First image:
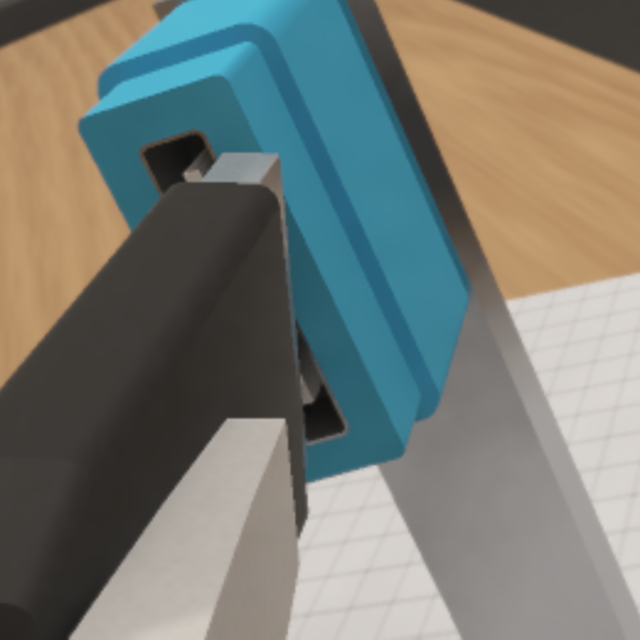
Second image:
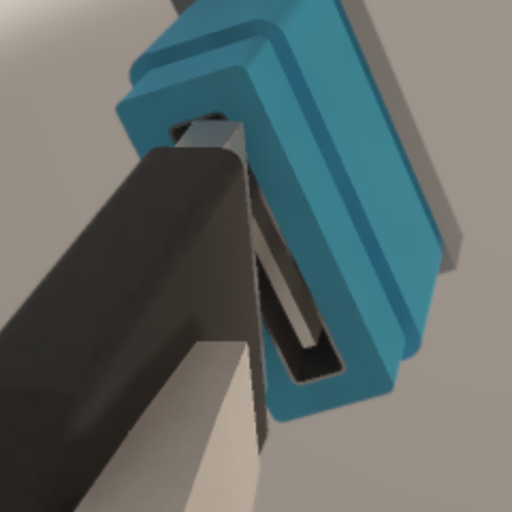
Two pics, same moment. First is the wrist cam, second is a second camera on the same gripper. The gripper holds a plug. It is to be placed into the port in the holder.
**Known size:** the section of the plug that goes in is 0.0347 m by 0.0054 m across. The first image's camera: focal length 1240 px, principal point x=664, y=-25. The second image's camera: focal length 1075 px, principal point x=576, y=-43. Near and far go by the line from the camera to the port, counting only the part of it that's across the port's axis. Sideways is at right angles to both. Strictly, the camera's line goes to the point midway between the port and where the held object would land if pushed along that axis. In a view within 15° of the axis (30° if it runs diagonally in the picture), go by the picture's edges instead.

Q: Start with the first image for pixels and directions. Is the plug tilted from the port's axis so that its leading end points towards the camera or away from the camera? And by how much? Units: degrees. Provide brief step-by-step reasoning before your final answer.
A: If it were straight, the plug would be seen about 37° from end-on
It's seen about 37° from end-on
Its back end leans 37 - 37 = 0°
So: 0 degrees
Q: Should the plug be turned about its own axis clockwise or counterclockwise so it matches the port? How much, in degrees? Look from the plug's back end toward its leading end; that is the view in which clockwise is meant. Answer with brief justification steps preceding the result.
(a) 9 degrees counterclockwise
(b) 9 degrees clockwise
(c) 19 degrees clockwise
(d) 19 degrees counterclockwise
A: Across its leading end, its midline runs from x=240, y=312 to x=295, y=313
Matched to the port, that would run from x=242, y=320 to x=292, y=305
So it's rolled about 19° clockwise
So: d
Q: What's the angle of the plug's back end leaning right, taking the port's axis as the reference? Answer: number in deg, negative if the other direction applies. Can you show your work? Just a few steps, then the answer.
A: Leading end at x=267, y=313
20 mm back along its center line: x=190, y=450
If it were straight, that would be at x=190, y=450
The difference has a component of 0.0 px left
At about 12.3 px/mm, that's 0.0 / 12.3 = 0.0 mm
Its back end leans asin(0.0 / 20) = 0° that way
So: 0
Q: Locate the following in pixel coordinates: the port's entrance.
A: x=248, y=295
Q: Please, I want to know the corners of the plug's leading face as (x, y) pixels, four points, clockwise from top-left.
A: x=222, y=151, x=280, y=152, x=308, y=461, x=256, y=460
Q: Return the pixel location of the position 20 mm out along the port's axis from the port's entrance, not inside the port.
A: x=168, y=427
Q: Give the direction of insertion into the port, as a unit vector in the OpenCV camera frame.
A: [0.01, -0.31, 0.95]
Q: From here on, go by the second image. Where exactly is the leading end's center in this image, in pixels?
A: x=232, y=259
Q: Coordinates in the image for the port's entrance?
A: x=260, y=254
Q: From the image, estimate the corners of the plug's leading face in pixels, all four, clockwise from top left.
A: x=194, y=119, x=243, y=120, x=268, y=386, x=222, y=386
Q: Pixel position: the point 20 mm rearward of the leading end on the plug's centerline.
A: x=166, y=379
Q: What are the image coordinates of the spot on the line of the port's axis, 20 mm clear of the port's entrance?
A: x=200, y=371
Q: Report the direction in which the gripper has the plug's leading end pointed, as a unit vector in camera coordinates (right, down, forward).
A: [0.01, -0.31, 0.95]
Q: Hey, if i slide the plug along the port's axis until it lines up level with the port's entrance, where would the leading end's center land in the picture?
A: x=238, y=249
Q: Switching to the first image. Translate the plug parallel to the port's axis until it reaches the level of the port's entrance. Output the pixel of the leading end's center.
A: x=274, y=302
